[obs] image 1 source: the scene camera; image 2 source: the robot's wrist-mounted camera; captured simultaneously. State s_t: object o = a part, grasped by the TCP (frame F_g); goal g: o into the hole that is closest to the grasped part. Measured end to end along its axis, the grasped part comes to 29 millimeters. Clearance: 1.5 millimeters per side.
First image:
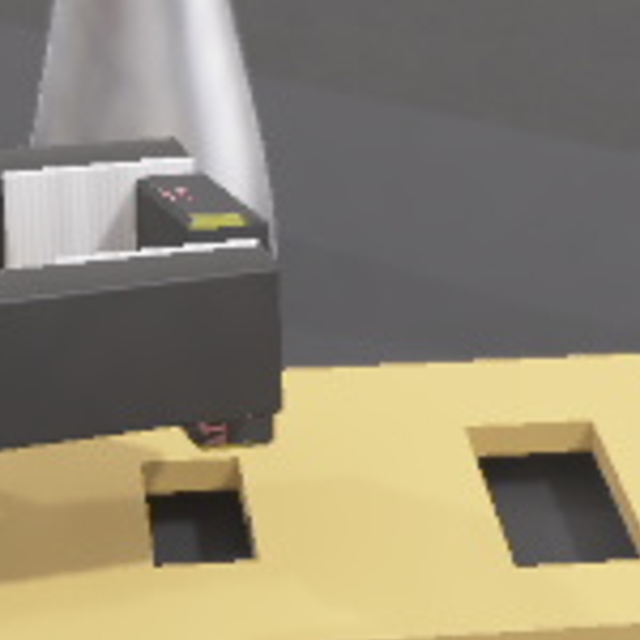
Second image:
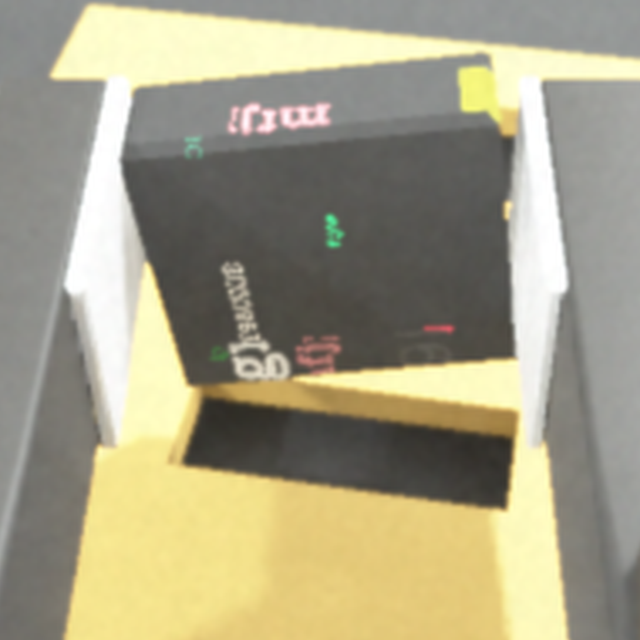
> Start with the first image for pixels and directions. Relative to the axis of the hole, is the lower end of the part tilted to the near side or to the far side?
Near side

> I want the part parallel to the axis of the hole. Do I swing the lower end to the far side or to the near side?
Far side

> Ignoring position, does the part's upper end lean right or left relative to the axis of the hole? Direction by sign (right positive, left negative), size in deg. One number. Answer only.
-0.2

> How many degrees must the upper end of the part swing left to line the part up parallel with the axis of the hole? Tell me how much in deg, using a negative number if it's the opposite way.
-0.2

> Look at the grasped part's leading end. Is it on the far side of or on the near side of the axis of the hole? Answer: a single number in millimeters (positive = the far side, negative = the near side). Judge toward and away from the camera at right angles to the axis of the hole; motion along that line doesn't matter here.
0

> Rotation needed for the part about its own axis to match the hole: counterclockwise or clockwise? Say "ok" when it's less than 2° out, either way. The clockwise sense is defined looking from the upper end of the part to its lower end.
Clockwise

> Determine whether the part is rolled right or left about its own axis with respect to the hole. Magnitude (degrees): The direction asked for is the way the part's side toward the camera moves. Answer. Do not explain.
Right, 9.6°

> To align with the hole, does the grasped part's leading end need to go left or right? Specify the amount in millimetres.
Left, 1 mm

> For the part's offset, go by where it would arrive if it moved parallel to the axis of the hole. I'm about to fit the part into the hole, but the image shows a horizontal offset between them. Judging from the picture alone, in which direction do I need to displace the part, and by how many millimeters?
Left, 1 mm.
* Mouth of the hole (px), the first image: x=198, y=509
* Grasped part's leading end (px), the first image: x=207, y=420
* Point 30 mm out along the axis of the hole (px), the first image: x=191, y=291
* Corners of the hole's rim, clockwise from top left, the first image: x=140, y=462, x=238, y=457, x=259, y=560, x=154, y=566
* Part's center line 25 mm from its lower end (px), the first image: x=200, y=228
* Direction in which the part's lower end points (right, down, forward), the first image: [-0.02, 0.96, 0.27]
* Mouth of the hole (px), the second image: x=346, y=436
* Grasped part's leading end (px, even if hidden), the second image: x=352, y=341
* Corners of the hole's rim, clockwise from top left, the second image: x=198, y=367, x=521, y=409, x=508, y=512, x=166, y=464
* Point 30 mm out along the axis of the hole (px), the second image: x=343, y=218
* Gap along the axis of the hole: 13 mm
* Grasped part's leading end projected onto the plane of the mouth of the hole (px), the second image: x=353, y=425
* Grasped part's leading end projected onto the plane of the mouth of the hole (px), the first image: x=210, y=510

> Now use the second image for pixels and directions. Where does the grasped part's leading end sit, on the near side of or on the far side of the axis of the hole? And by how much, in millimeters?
Far side, 1 mm

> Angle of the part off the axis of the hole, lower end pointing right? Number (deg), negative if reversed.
7.0

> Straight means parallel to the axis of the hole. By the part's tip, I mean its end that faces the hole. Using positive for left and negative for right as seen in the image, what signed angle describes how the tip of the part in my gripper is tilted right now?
-7.0°
